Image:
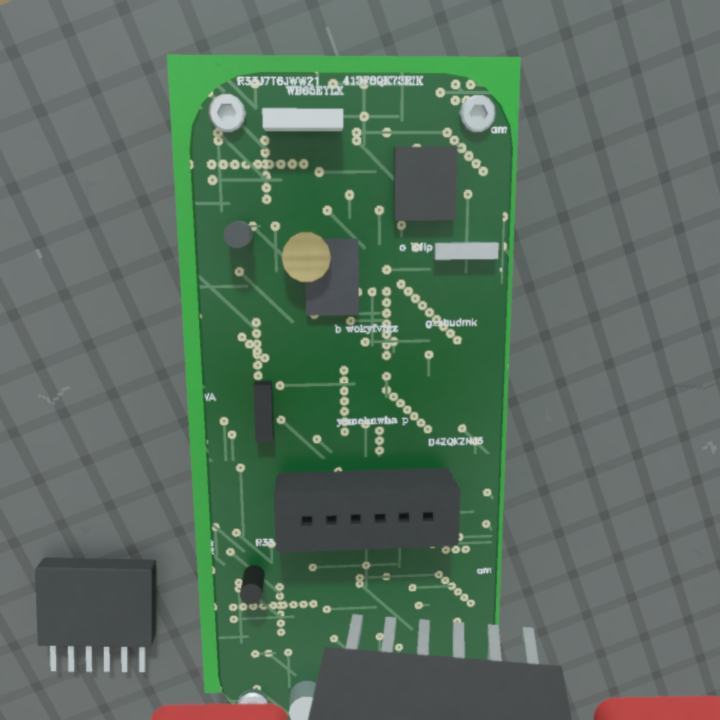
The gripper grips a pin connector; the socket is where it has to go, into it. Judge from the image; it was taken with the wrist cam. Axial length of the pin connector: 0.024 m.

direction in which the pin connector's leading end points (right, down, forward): [0.12, -0.34, 0.93]

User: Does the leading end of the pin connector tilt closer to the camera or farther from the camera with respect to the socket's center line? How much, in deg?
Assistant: 5.2° closer
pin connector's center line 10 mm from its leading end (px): (439, 700)
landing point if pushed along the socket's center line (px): (404, 506)

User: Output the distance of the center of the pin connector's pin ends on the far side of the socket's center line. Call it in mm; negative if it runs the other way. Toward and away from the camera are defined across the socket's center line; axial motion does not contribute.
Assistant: -0.6
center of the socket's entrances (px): (367, 519)

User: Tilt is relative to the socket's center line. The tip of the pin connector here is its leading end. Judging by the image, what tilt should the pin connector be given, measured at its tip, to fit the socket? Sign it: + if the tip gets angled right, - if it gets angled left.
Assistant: -12.4°

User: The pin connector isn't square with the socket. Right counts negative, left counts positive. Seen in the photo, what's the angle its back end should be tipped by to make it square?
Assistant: -12.4°
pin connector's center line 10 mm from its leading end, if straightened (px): (461, 688)
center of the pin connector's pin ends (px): (441, 625)

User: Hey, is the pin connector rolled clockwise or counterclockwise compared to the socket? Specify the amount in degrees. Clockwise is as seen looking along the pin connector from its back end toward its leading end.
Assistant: 0.0°

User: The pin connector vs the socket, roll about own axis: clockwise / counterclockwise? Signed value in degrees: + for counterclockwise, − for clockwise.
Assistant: 0.0
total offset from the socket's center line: 5.6 mm
